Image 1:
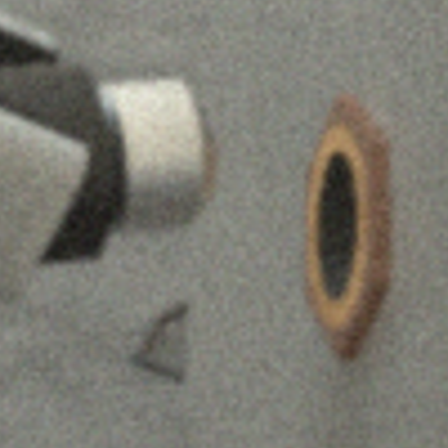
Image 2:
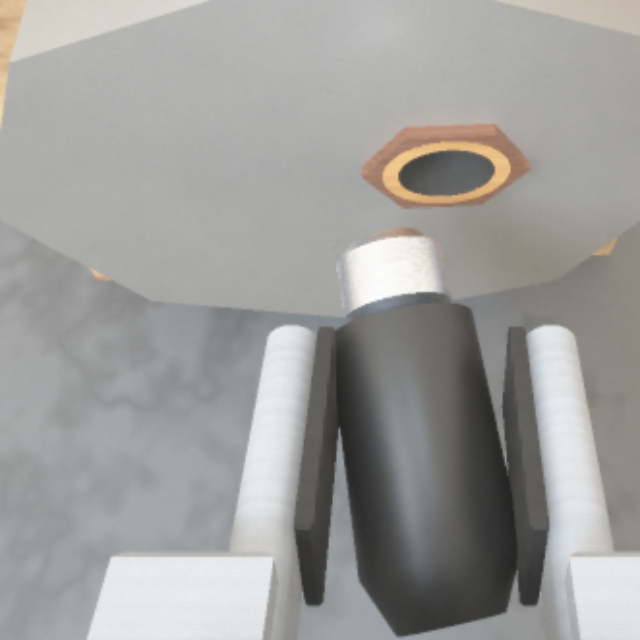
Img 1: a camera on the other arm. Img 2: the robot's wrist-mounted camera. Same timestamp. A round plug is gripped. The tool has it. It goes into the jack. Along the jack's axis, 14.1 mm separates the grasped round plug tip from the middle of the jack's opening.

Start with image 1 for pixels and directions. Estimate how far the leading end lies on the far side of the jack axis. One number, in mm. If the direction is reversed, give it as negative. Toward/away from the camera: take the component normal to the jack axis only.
9.0

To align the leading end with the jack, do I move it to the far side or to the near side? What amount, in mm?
9.0 mm to the near side

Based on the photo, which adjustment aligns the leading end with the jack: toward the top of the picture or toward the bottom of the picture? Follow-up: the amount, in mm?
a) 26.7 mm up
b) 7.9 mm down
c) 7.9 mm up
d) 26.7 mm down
b

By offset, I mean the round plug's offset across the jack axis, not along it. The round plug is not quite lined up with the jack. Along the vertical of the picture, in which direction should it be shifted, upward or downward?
Downward

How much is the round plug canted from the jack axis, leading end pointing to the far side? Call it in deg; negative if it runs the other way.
5

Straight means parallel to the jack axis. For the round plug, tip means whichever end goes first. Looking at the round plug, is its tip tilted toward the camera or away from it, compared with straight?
away

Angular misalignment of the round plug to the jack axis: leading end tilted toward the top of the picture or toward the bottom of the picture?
Up

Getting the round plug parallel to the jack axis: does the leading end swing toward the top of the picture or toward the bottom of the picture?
Down
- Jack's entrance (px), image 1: (336, 226)
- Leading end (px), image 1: (200, 153)
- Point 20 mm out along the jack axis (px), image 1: (165, 221)
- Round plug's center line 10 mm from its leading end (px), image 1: (117, 159)
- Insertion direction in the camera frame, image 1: [0.98, 0.03, 0.20]
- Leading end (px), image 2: (386, 242)
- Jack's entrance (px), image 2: (446, 174)
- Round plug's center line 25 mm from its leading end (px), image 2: (414, 401)
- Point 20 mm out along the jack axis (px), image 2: (456, 282)
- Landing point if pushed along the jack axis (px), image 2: (383, 166)
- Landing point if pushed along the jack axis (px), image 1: (316, 156)

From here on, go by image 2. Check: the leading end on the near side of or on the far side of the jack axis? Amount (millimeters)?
4.6 mm to the near side

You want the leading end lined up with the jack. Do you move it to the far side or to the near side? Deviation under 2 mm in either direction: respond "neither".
Far side
